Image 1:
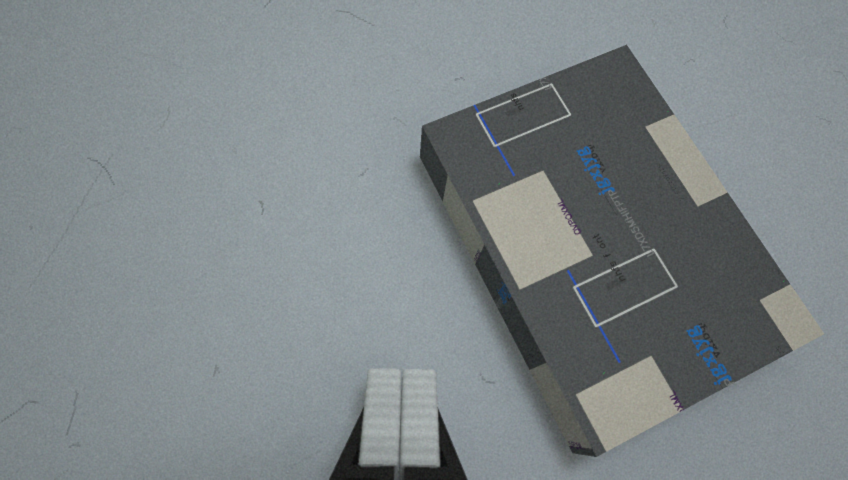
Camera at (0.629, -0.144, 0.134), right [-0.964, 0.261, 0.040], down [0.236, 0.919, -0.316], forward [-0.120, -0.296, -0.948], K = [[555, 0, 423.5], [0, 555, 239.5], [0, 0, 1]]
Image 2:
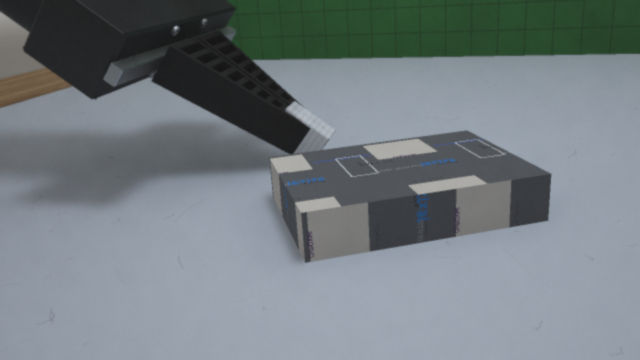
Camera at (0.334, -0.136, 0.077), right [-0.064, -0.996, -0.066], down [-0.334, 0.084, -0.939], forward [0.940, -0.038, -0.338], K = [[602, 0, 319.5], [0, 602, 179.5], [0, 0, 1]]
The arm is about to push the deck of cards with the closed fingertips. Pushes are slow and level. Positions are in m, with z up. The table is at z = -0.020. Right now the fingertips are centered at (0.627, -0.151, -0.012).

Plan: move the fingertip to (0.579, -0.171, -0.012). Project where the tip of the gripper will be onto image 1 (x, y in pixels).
(552, 275)

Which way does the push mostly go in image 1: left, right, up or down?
right

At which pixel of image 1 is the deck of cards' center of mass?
(601, 236)

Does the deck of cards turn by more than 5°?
No

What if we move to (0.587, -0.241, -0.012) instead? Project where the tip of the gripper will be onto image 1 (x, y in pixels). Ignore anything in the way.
(451, 69)
